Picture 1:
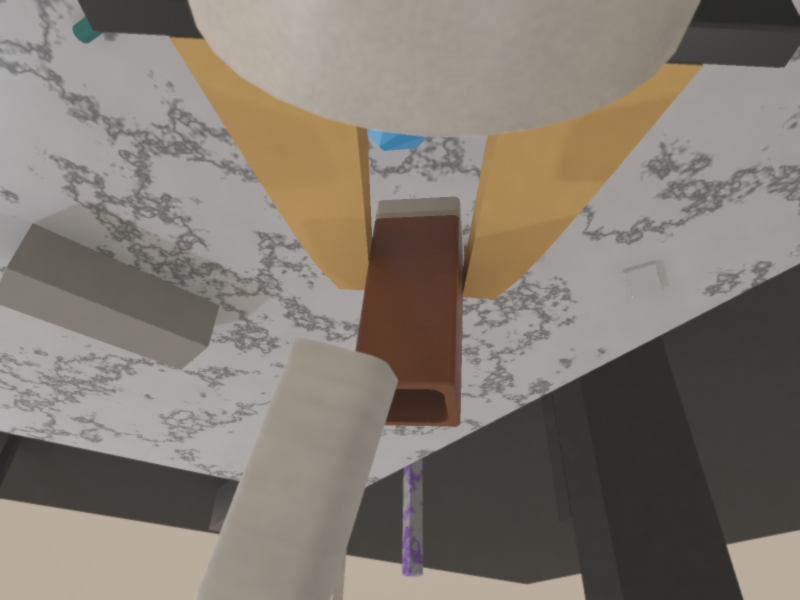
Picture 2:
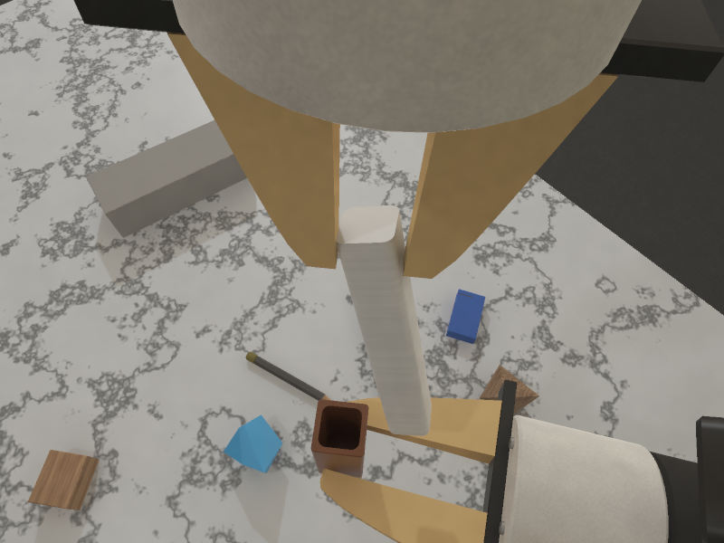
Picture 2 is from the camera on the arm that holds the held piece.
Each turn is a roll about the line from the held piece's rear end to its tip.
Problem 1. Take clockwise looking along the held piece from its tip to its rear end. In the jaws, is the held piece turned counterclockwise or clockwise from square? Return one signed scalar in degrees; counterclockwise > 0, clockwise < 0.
+5.3
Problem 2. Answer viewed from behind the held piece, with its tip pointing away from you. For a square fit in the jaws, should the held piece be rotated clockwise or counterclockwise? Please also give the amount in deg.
5.3° counterclockwise
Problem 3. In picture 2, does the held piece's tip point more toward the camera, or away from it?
away
